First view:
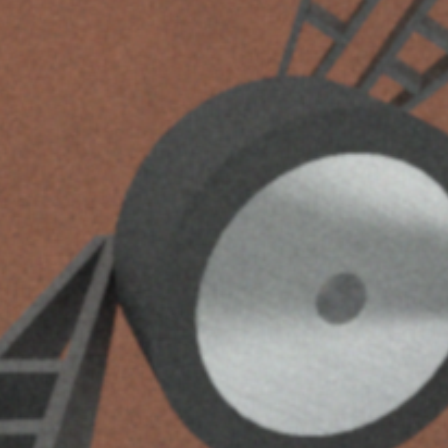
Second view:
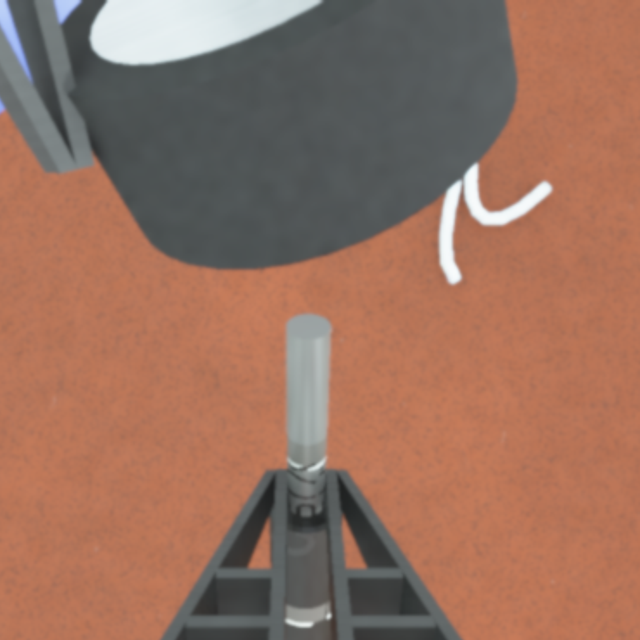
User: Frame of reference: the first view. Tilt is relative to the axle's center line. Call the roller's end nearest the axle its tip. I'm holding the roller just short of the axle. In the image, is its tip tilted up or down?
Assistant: Up
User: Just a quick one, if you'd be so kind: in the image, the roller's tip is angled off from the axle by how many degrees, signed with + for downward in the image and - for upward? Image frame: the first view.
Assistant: -4°
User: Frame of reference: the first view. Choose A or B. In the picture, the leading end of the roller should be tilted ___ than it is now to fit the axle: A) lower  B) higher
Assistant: A
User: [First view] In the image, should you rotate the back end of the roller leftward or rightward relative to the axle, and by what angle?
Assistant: Leftward, 21°
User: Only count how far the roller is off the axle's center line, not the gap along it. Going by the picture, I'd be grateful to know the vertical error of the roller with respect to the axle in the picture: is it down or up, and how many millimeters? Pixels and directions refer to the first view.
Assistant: Up, 1.2 mm
